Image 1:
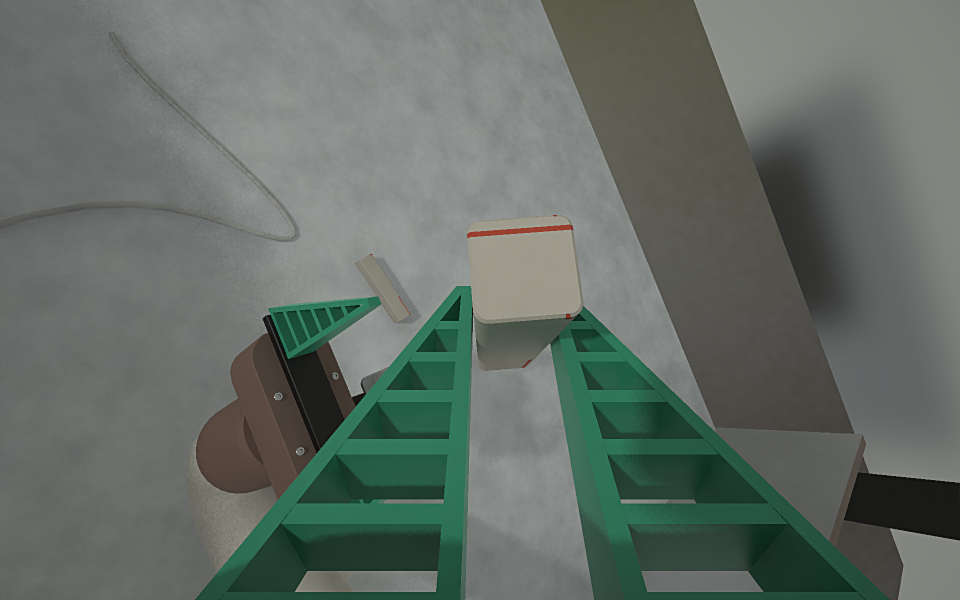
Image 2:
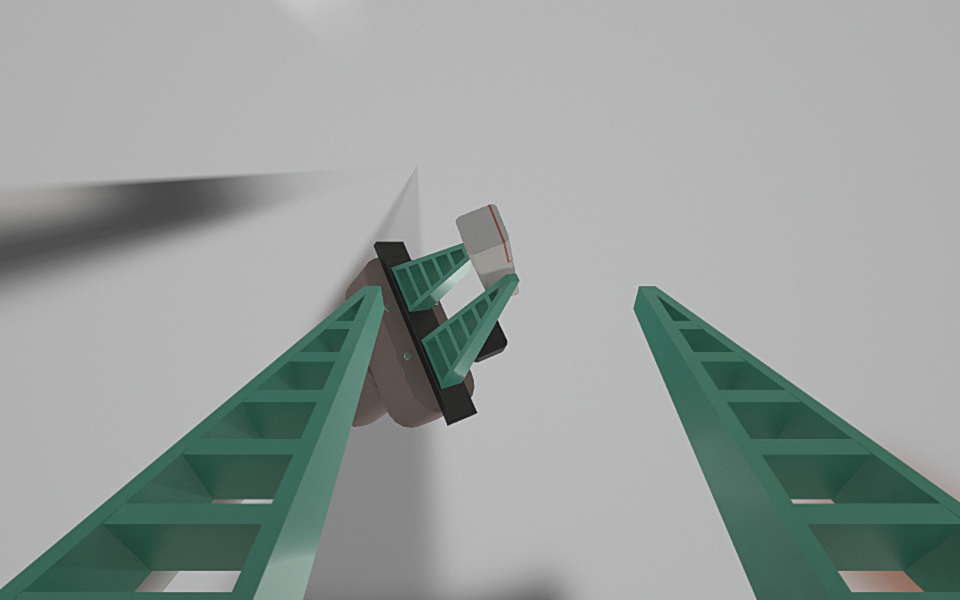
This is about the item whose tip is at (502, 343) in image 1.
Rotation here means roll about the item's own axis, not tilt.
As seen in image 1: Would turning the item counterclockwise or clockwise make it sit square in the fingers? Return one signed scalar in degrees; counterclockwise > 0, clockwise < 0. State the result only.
-5
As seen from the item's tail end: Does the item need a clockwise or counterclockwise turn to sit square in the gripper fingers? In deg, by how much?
Clockwise, 5 deg
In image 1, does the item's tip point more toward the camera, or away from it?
Away
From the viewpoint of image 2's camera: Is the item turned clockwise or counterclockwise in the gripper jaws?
Clockwise
